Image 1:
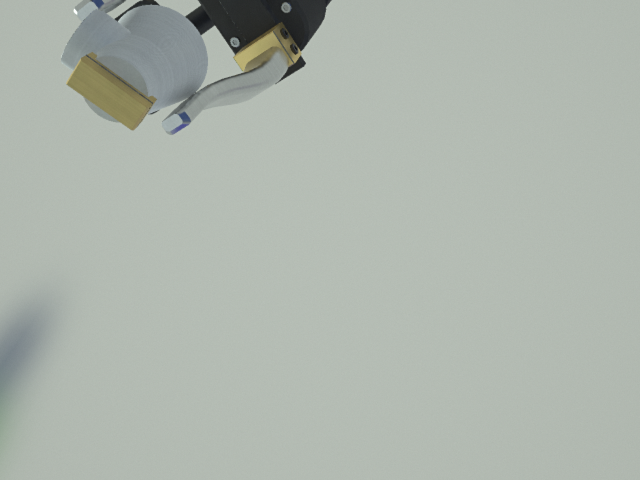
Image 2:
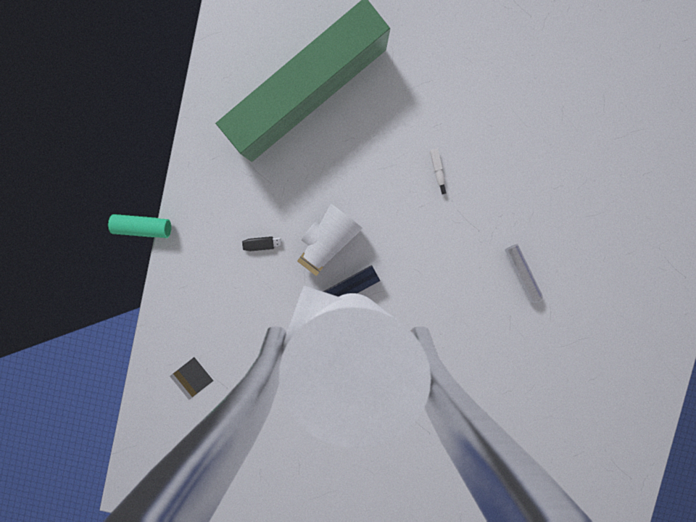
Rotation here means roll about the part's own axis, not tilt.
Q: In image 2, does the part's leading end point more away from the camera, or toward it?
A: Away
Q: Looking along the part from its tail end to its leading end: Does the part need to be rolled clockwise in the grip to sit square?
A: No
